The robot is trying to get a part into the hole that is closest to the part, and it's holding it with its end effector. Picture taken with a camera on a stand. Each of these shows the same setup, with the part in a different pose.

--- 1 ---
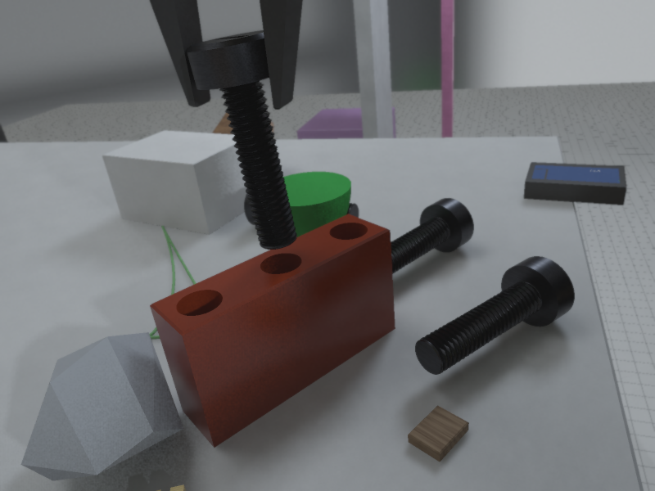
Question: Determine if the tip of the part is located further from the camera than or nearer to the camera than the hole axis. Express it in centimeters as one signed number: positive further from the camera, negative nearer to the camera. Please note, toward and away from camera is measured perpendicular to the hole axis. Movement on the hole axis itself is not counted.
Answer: 0.5
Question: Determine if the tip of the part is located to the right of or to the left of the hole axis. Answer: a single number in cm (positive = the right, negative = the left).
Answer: 0.1
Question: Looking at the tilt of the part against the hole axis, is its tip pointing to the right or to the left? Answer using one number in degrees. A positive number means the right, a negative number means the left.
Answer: 4
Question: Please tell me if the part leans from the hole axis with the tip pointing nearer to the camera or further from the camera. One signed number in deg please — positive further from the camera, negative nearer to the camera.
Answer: -2

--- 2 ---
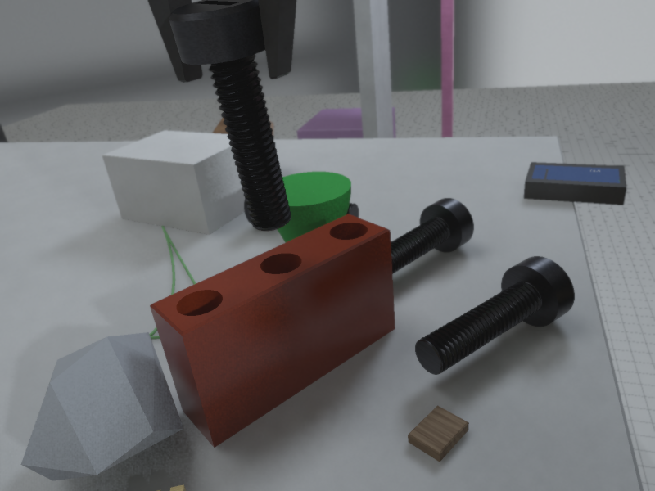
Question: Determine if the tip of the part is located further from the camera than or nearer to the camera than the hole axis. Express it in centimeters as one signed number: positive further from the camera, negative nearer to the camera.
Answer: -0.2
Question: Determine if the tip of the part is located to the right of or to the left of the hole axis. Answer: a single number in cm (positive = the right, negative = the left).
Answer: -0.1
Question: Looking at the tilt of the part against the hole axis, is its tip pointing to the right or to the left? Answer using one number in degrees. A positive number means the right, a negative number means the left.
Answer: 4
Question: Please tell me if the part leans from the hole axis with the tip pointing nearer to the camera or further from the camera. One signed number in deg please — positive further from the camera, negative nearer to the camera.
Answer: 6

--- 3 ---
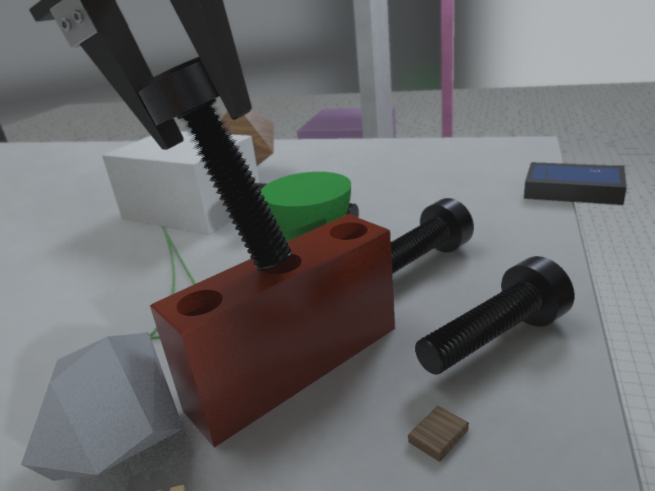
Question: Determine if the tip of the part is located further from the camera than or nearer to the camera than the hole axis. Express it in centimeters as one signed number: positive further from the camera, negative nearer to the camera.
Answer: -0.5
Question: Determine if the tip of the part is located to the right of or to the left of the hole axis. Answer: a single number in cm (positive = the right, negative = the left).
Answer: -0.3
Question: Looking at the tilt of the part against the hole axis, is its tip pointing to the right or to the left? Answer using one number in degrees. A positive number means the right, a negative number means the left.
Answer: 16
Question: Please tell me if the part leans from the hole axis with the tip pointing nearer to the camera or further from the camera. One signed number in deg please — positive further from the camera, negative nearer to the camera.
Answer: -10

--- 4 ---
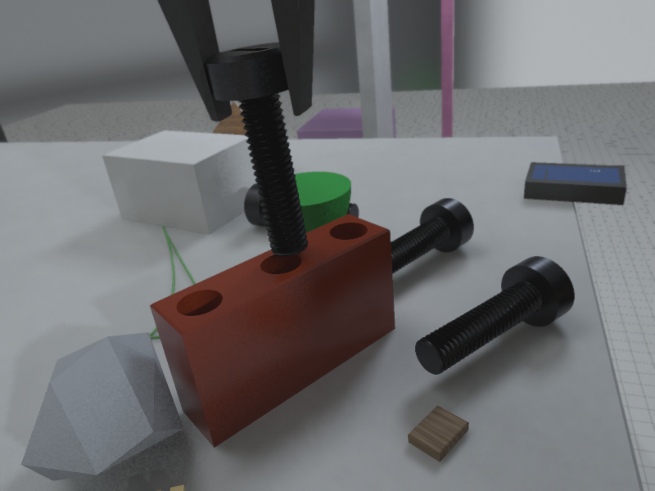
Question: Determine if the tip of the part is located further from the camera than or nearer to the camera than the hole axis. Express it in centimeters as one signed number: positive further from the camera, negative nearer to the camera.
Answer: 0.7
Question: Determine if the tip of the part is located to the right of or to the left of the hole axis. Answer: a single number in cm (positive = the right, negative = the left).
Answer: 0.6
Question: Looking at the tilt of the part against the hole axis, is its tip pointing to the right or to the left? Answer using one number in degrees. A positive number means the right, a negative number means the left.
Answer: 3
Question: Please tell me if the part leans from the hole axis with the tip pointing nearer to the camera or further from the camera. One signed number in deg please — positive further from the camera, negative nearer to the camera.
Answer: -1
